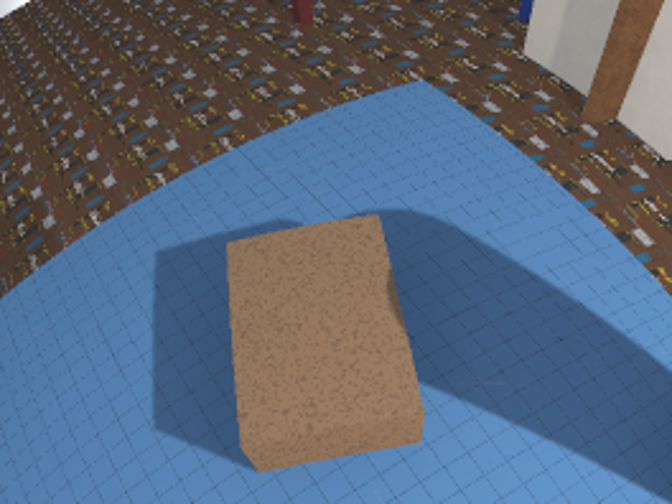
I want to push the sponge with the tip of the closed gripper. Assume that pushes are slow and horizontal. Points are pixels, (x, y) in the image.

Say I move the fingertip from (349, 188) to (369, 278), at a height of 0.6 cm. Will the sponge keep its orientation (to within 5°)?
No
